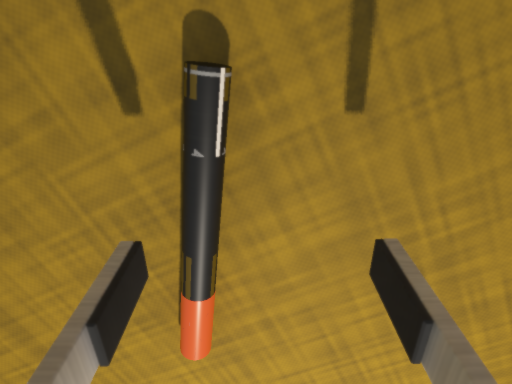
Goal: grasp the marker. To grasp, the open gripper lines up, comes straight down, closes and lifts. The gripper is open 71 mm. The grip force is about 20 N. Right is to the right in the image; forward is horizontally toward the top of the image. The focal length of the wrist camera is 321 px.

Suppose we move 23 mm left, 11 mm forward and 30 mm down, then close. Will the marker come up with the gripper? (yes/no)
no

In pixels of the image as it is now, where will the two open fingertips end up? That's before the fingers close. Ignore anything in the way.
[106, 186] and [291, 184]
